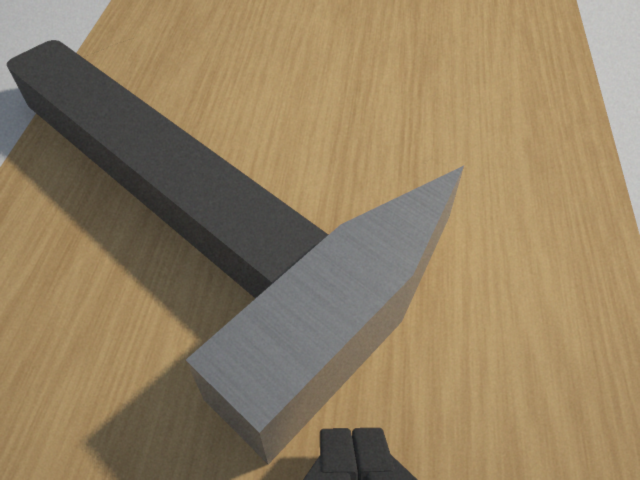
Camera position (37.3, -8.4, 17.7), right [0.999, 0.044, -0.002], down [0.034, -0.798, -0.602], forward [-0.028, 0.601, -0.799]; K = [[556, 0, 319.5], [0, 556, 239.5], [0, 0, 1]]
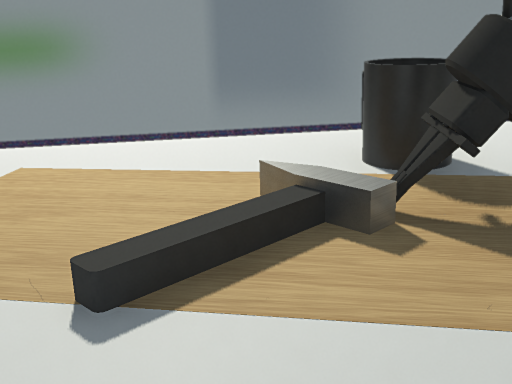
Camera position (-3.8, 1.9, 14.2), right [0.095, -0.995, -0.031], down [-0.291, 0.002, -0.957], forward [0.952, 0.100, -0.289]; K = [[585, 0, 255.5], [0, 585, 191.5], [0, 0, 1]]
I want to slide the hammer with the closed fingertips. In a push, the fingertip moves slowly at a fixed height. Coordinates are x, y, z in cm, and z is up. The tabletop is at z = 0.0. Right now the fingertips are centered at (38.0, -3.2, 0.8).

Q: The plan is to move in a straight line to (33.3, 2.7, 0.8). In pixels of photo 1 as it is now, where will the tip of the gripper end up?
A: (226, 272)

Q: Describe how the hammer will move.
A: It slides, and turns clockwise by about 55° (seen from above).
